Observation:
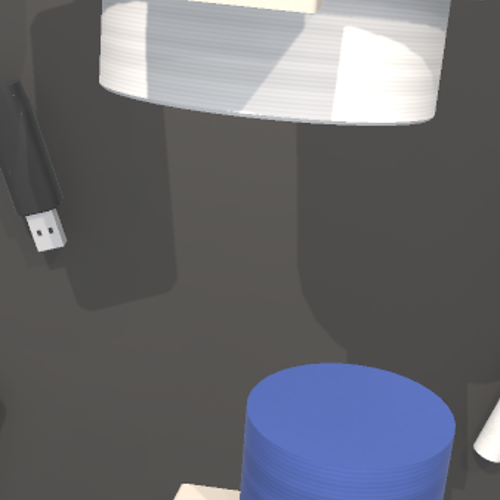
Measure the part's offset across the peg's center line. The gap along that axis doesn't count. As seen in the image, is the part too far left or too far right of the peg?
Too far left
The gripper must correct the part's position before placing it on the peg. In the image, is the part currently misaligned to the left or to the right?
To the left
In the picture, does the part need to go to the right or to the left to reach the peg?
It needs to go to the right.
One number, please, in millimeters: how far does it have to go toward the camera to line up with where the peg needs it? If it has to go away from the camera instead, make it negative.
+2.3 mm
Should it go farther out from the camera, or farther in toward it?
Farther in toward the camera, 2.3 mm.
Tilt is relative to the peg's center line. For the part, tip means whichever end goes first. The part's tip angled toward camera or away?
toward
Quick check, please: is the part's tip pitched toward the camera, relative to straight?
Yes
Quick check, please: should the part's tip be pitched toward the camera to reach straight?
No
